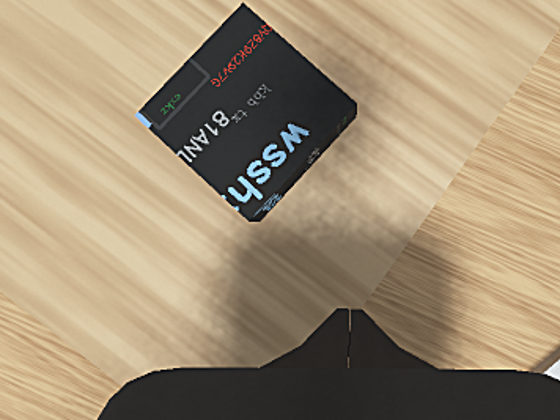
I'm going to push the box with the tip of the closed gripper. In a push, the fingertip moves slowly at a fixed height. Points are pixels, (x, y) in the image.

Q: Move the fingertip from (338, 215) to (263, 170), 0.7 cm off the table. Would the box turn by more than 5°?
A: Yes
